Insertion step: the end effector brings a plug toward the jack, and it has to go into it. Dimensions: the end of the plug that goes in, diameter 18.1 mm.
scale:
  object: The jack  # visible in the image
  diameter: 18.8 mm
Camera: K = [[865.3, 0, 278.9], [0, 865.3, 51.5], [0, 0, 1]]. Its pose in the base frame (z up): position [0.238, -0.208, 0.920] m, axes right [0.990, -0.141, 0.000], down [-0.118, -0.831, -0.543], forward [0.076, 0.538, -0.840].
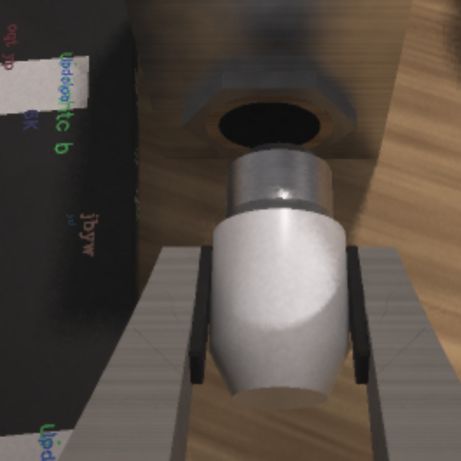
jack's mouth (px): (269, 126)
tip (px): (279, 160)
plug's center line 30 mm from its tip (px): (279, 334)
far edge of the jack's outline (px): (269, 149)
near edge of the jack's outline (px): (269, 101)
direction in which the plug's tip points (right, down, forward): [0.00, -0.82, 0.57]
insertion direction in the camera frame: [0.00, -0.84, 0.54]
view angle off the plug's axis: 63 deg
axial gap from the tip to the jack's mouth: 8.6 mm
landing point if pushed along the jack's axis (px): (279, 116)
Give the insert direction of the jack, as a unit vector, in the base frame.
[0.14, 0.99, 0.00]
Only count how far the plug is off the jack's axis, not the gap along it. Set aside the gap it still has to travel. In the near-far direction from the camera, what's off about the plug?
It's too near the camera.
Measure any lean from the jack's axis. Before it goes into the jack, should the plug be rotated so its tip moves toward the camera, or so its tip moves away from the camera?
It should be rotated so its tip moves toward the camera.
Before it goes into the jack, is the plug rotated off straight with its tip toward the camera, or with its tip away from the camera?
It's rotated with its tip away from the camera.
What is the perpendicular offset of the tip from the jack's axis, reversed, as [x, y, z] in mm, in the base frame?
[-1.7, 0.2, -4.0]
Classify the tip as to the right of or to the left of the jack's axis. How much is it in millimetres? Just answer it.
right, 1.7 mm
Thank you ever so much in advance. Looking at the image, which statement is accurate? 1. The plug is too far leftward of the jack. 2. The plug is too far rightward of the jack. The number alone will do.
2
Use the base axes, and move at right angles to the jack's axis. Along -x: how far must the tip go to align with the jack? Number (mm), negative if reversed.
1.7
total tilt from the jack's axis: 2 deg
